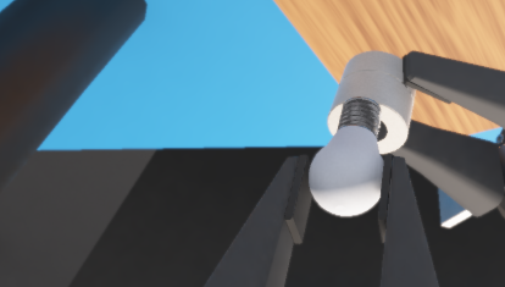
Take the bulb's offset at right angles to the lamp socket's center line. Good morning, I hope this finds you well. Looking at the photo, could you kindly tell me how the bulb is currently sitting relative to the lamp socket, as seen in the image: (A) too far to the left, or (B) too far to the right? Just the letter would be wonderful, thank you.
A

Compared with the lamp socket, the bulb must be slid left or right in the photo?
Right

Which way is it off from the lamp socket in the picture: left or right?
Left

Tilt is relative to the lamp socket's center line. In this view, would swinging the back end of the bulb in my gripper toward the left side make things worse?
No

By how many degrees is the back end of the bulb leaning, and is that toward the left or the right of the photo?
3°, toward the right.

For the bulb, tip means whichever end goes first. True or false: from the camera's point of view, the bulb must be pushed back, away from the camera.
True
